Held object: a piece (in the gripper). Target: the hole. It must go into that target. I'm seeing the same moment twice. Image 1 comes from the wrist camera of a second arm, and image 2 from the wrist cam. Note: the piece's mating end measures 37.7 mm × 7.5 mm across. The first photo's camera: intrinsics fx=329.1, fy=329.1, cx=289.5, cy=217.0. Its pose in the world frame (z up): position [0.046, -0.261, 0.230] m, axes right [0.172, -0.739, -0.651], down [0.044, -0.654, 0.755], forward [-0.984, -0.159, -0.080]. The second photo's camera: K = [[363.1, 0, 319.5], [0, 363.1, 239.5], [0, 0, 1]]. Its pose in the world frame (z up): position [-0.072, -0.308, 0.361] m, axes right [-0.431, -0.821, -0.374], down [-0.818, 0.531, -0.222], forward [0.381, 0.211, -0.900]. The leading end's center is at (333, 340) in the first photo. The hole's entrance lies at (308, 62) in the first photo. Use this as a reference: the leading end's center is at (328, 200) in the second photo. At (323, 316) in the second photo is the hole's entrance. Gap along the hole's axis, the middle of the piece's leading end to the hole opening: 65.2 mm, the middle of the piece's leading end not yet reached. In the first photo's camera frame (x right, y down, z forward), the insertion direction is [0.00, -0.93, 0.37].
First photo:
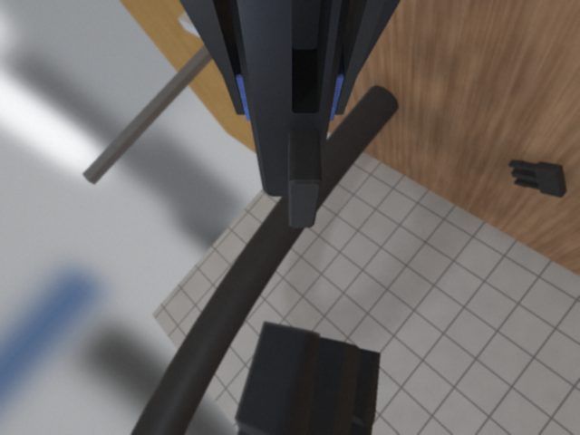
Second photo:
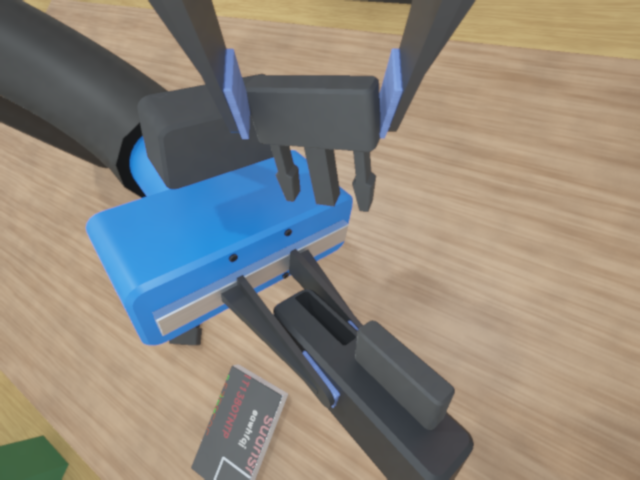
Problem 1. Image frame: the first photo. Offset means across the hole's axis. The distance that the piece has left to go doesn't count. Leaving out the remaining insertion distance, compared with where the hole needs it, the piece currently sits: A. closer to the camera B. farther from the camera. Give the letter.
A
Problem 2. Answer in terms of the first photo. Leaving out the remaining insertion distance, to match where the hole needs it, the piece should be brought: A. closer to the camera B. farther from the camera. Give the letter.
B
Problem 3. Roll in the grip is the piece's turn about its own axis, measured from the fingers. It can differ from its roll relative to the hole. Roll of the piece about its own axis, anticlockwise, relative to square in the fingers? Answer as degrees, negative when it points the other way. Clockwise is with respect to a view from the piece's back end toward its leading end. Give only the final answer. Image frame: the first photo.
-22
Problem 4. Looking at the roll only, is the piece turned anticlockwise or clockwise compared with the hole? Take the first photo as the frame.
Anticlockwise
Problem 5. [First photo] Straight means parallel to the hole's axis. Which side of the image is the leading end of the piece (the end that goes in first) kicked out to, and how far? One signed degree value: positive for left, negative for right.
-12°
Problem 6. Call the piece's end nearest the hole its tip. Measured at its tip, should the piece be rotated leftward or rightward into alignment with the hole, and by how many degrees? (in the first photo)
Leftward, 12°
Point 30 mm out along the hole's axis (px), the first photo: (311, 166)
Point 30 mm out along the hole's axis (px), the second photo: (324, 271)
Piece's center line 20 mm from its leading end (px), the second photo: (320, 156)
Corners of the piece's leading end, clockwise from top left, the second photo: (292, 188), (373, 199), (368, 212), (285, 200)
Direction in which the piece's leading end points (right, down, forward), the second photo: [0.15, 0.68, 0.72]
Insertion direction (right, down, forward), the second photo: [0.00, 0.78, 0.62]
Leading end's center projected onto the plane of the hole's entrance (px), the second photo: (326, 311)
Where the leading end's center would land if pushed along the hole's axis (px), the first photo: (320, 56)
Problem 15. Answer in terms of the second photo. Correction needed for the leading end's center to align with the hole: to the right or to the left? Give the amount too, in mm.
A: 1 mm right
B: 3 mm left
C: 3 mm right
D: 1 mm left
D
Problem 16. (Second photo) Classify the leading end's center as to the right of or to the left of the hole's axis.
Right
